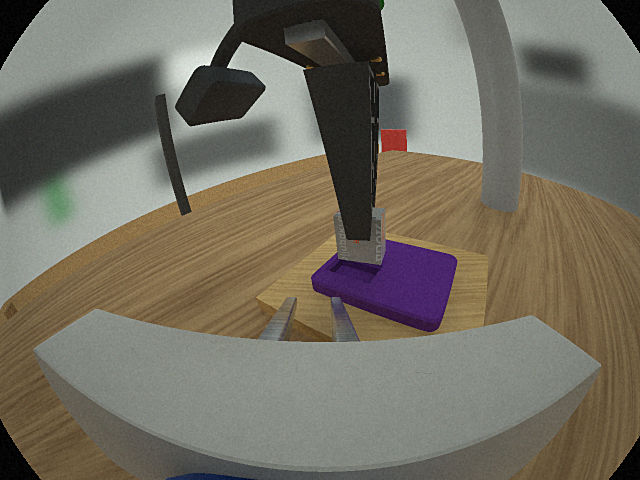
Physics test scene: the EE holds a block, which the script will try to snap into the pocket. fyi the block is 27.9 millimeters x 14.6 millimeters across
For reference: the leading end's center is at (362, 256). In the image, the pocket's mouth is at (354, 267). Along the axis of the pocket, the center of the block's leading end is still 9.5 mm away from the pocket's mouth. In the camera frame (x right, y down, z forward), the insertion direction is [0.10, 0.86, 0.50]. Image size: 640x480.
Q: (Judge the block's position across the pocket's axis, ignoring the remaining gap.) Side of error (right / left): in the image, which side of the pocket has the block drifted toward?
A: Right
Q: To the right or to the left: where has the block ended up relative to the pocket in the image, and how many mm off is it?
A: To the right, 5 mm
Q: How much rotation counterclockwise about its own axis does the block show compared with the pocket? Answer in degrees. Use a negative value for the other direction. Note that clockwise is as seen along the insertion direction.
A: 11
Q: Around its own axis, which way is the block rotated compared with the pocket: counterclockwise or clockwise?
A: Counterclockwise
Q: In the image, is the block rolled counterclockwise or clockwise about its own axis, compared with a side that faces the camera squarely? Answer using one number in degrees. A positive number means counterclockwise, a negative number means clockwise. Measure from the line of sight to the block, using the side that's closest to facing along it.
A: -17
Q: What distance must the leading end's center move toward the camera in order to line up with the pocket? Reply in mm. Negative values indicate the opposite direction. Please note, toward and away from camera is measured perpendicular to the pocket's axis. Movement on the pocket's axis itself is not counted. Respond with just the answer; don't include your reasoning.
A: -1
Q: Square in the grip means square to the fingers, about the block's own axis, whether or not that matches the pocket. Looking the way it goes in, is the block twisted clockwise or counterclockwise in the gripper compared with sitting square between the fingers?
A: It's twisted clockwise in the gripper.
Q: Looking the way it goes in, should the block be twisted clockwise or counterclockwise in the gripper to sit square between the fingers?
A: It should be twisted counterclockwise in the gripper.
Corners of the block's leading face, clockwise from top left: (346, 248), (383, 253), (379, 265), (340, 259)
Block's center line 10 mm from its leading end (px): (361, 243)
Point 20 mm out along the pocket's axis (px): (353, 242)
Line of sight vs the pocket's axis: 54°
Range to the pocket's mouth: 15.6 cm
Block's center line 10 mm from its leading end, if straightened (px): (361, 243)
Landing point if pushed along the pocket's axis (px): (362, 268)
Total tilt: 2°
